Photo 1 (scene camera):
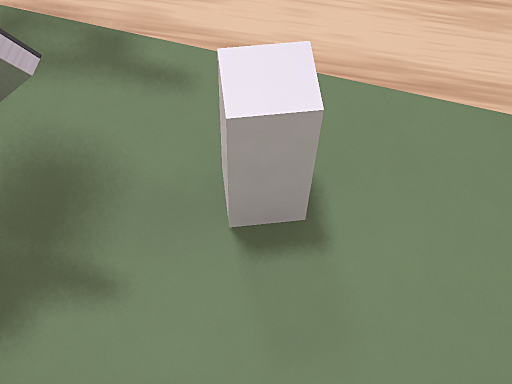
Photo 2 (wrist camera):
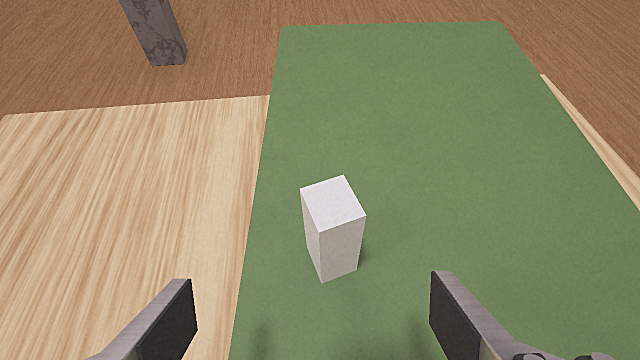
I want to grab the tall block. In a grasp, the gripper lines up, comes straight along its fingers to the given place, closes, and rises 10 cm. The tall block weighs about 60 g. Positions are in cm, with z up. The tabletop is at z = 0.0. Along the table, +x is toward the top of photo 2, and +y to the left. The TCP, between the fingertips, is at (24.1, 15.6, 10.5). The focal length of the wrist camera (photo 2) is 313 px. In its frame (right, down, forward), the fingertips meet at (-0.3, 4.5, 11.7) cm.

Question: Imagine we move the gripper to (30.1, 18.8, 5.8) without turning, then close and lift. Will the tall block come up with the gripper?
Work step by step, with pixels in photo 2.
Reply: Open fingertips: (192, 226) and (335, 221)
Their height above the table: 5.8 cm
Way in: a finger hits the tall block at (338, 225).
Answer: No.

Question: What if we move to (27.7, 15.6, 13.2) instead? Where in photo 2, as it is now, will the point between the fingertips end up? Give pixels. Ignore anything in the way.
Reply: (310, 179)

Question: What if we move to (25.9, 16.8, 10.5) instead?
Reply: (283, 255)
